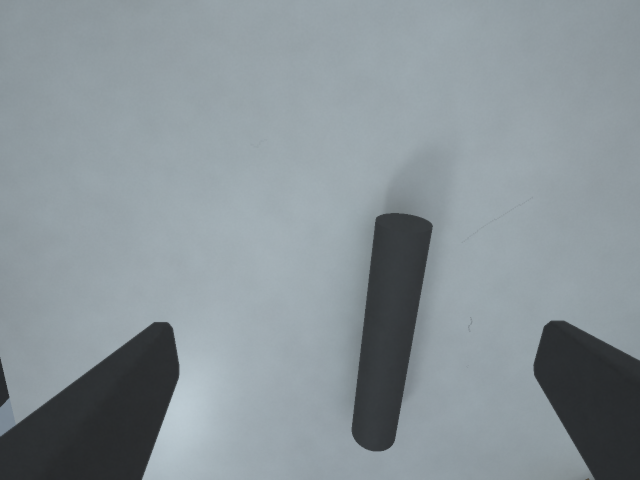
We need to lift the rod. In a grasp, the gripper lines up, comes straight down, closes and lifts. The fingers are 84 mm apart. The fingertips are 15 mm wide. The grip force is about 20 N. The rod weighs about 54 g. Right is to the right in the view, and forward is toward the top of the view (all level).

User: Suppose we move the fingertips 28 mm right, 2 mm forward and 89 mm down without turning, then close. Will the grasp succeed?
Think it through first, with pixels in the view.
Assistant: Open fingertips: (306, 215) and (494, 215)
Their height above the table: 8 mm
Way in: clear.
The fingers overlap it by 17 mm from their tips.
Width at the pads: 24 mm
Once gripped, the pads press on it head-on.
Weight: about 54 g
Center of mass: (386, 340), 62 mm horizontally from the middle of where it's gripped
The pads can hold that.
Answer: Yes

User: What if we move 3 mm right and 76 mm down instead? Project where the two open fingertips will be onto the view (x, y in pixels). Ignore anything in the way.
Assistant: (245, 229) and (447, 229)

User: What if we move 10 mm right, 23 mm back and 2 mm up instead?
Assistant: (227, 427) and (560, 425)
